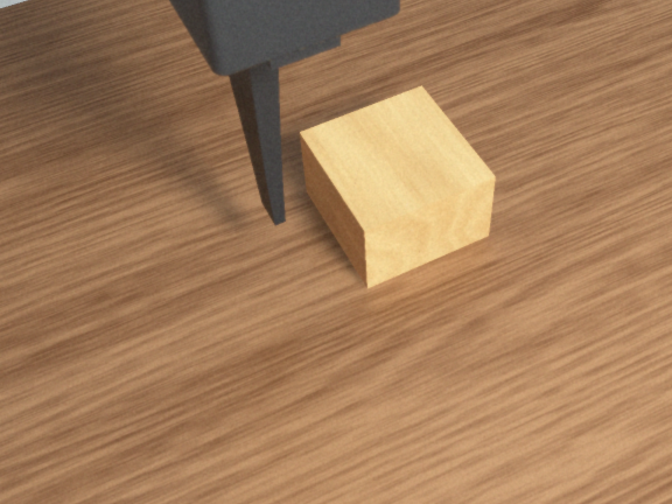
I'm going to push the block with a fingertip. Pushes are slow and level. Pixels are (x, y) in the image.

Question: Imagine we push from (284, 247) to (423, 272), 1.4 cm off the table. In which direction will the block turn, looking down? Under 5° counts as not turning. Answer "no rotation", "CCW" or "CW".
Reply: CCW
